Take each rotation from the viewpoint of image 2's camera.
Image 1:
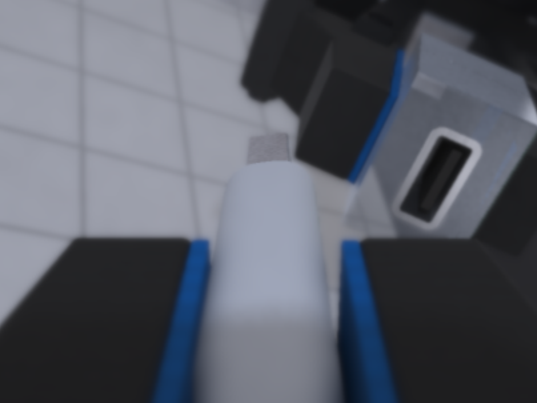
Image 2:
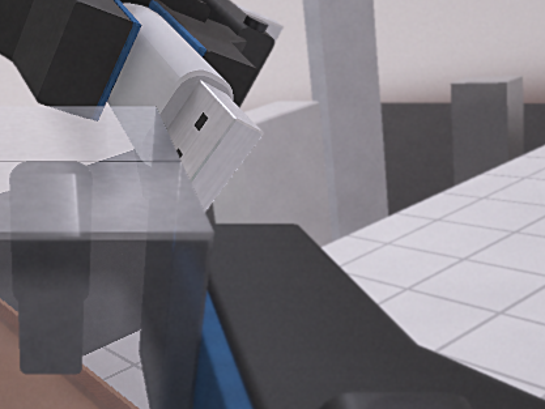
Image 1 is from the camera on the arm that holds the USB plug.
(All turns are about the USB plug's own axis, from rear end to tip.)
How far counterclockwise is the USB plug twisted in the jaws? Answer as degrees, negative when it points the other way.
-8

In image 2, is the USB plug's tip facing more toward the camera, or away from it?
Toward

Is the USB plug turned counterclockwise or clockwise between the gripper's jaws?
Clockwise
